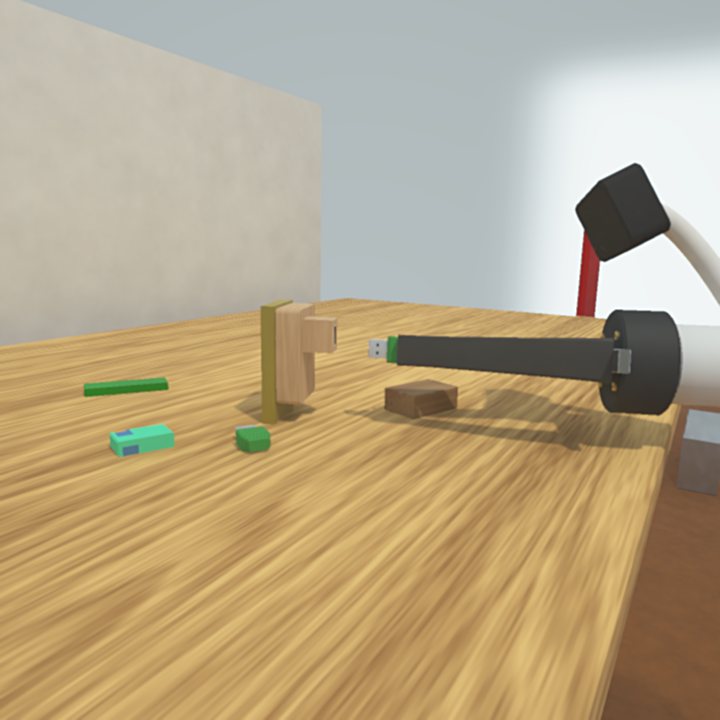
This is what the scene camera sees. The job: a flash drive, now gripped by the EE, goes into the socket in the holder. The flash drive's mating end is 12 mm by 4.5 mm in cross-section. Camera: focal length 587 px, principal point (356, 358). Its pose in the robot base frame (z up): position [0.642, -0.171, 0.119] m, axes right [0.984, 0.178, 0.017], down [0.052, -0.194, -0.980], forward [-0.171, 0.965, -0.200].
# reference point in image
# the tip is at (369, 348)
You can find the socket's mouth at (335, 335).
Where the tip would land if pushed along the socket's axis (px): (335, 346)

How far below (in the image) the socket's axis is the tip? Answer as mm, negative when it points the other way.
7

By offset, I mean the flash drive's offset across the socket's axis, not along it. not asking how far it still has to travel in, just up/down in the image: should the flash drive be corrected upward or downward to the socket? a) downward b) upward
b

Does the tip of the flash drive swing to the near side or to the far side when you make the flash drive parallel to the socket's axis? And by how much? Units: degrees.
0 degrees

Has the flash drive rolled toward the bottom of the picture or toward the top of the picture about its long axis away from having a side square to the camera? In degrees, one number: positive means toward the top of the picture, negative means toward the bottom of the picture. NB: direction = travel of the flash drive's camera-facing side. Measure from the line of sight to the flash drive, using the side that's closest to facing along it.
0
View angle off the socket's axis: 78 degrees
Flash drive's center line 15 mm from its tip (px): (392, 349)

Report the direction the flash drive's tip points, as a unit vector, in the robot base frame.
[-1.00, 0.00, 0.00]

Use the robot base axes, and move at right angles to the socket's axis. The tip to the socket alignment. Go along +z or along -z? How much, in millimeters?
+z, 8 mm

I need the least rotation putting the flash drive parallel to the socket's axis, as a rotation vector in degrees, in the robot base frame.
[0, 0, 0]

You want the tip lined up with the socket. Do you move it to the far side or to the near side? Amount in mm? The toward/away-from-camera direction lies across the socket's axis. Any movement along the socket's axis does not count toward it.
Hard to tell from this view: somewhere between 9 mm to the near side and 4 mm to the far side. I'd look again from closer, or from another side.
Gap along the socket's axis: 22 mm
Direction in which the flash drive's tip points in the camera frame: [-0.98, -0.05, 0.17]
